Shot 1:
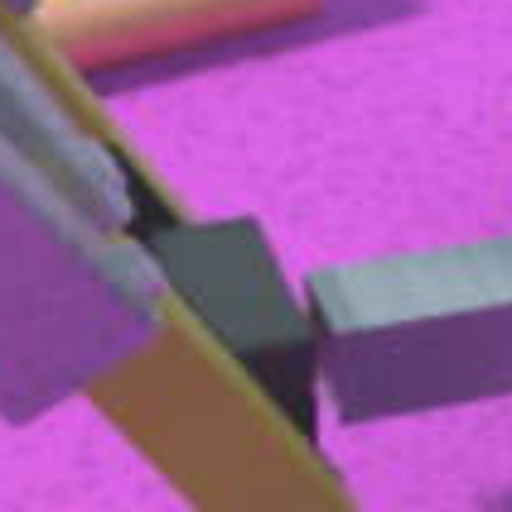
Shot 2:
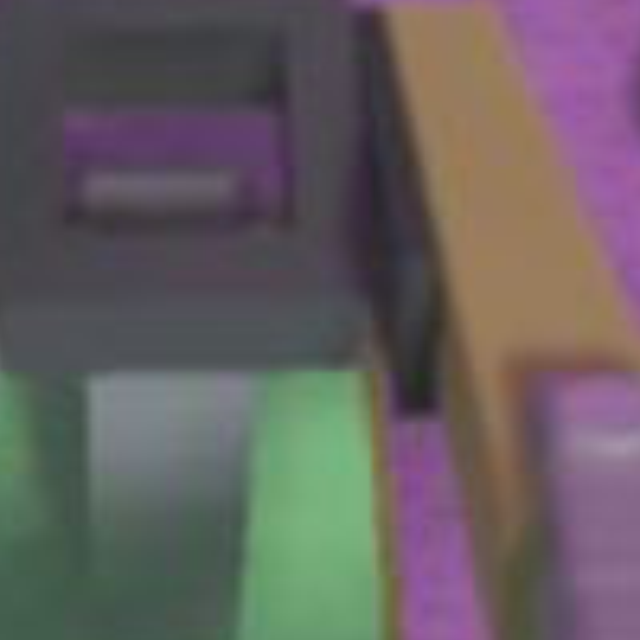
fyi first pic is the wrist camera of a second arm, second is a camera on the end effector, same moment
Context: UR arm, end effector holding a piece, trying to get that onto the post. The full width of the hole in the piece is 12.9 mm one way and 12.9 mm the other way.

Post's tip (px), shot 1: (321, 348)
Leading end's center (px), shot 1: (288, 368)
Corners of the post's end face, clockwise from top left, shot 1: (304, 270), (335, 333), (338, 427), (308, 364)
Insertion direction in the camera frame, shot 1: [0.93, -0.17, 0.32]
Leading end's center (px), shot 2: (172, 207)
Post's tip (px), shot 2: (173, 253)
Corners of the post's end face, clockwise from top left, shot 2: (85, 176), (255, 173), (264, 334), (86, 336)
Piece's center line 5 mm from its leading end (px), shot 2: (173, 166)
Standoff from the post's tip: 3 mm
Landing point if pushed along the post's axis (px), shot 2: (171, 231)
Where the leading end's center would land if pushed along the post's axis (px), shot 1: (322, 361)

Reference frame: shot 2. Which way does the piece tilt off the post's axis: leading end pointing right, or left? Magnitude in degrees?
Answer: 0°

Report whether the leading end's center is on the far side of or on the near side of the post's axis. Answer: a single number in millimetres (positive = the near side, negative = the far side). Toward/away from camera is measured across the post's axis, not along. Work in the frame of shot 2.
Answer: -1

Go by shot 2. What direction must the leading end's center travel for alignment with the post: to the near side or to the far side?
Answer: Near side
